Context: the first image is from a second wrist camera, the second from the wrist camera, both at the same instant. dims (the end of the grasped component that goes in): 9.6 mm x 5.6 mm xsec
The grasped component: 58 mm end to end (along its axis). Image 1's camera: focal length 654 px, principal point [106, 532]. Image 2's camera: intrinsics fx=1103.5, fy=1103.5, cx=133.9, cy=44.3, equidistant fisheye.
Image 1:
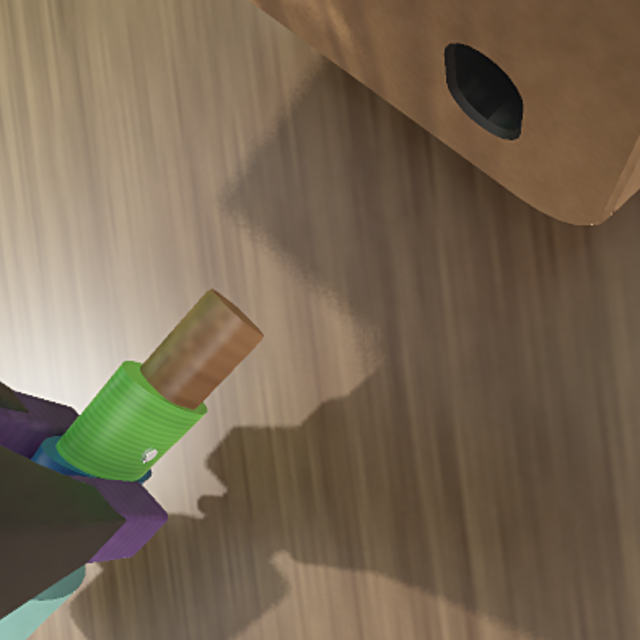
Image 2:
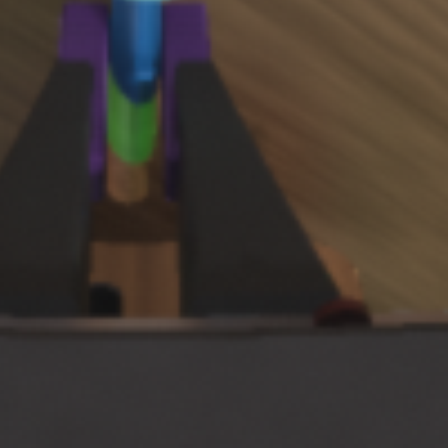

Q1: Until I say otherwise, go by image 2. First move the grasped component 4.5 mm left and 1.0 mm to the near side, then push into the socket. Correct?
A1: Not yet. Swing the grasped component's tail end 3° left, pivoting on its tip. Roll it 5° clockwise, as seen from its tail end. Then make that move, and push it straight in.
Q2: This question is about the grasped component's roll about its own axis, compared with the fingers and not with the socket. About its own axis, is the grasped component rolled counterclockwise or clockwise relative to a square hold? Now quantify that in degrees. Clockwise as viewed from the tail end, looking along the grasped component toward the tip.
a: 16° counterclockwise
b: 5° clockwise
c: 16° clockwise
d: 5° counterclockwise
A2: d
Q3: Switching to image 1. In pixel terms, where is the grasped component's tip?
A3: [238, 312]
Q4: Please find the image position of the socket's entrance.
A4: [482, 94]
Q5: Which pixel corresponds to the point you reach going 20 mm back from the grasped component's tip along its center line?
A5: [111, 451]
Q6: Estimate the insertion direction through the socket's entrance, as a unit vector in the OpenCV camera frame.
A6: [0.61, -0.68, -0.41]
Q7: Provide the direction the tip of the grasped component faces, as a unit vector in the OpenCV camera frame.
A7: [0.64, -0.64, -0.42]
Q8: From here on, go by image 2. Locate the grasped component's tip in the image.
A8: [126, 182]
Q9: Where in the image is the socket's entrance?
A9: [99, 308]
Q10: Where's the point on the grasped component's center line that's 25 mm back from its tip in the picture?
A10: [134, 36]
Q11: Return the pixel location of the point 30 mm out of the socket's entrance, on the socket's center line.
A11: [94, 159]
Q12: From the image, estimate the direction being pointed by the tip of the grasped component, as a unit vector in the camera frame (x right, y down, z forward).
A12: [-0.05, 0.85, 0.53]
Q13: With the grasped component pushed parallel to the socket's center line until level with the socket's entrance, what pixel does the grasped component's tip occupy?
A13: [127, 303]
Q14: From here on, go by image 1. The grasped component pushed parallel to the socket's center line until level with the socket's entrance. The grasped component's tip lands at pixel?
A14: [441, 72]
